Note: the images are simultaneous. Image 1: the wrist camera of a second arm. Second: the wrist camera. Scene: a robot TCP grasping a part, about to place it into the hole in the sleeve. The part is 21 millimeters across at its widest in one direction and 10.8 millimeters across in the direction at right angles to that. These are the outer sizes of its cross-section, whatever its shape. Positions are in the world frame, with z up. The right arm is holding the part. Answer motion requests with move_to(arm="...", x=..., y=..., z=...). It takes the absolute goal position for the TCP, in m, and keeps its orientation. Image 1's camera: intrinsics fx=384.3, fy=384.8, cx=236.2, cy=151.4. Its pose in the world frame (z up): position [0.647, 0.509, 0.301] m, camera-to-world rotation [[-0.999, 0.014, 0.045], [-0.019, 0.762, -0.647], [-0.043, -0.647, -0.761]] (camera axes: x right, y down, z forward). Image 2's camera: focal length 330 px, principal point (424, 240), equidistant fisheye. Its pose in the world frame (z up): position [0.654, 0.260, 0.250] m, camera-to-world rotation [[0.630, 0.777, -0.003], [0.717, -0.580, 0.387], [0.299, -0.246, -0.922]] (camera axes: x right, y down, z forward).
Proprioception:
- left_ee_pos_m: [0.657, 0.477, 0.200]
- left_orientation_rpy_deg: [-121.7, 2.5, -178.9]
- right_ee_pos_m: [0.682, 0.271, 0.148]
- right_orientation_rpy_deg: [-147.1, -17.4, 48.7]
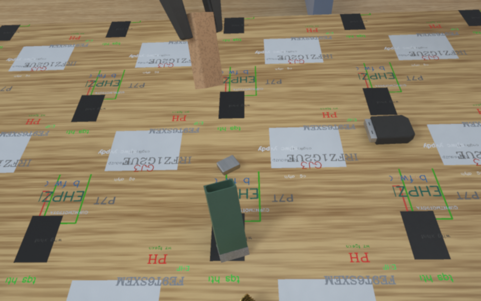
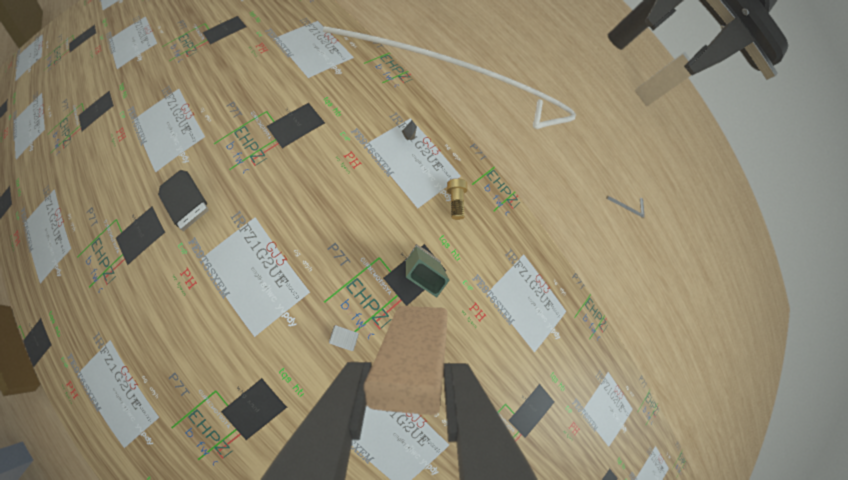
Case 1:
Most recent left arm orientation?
[-121.7, 2.5, -178.9]
